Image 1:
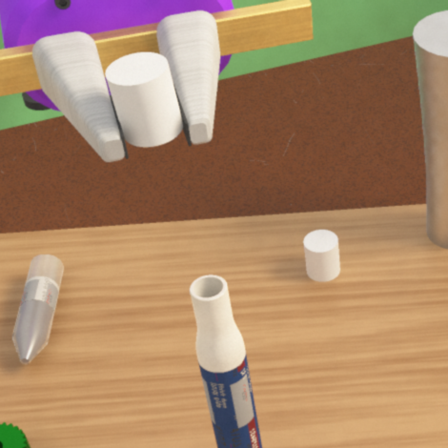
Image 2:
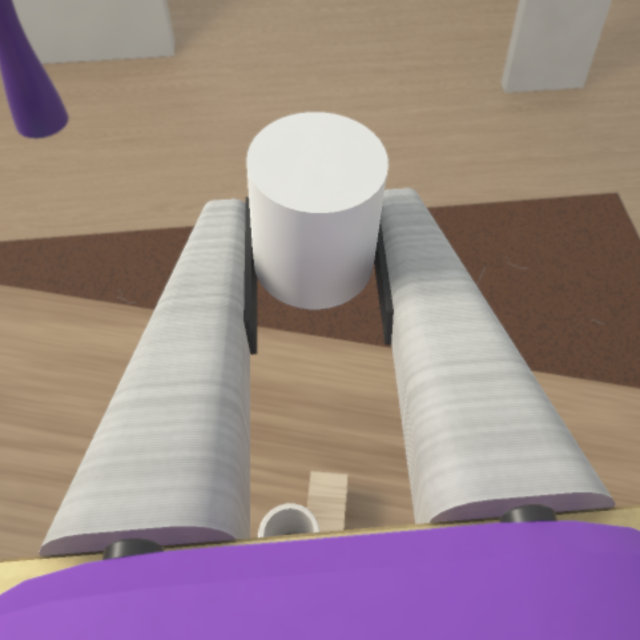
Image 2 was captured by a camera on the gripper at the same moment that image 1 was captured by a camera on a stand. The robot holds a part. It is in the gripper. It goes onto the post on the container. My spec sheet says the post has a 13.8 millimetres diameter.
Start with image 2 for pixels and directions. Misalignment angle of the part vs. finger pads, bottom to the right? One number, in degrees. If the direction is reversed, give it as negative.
-4

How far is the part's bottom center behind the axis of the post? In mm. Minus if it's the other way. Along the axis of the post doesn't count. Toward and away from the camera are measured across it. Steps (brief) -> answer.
Image 2: bottom at (313, 260), post at (289, 533)
Image 1: bottom at (153, 130), post at (208, 287)
Let g be the gap along the axis, d the offset away from image 2's camera, and s the offset to the right in image 2
s ≈ 8.6 mm
In image 2 it looks 37.4 mm out along the axis: 0.31 g + 0.95 d - 0.07 s = 37.4
In image 1 it looks 50.1 mm out along the axis: 0.74 g - 0.67 d - 0.08 s = 50.1
Solving: g = 80.9 mm, d = 13.6 mm
So: 13.6

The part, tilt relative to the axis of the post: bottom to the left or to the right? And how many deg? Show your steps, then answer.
Bottom at (313, 260)
20 mm back along its center line: (317, 167)
If it were straight, that would be at (310, 164)
The difference has a component of 6.7 px to the right
At about 7.64 px/mm, that's 6.7 / 7.64 = 0.9 mm
Its upper end leans asin(0.9 / 20) = 3° that way, so its bottom points to the left
So: 3 degrees left
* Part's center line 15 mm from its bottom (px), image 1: (142, 87)
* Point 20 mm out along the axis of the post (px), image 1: (200, 246)
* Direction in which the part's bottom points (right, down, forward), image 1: [0.09, 0.73, 0.68]
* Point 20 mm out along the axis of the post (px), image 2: (284, 500)
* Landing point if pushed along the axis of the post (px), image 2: (321, 472)
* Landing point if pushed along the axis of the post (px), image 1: (194, 317)
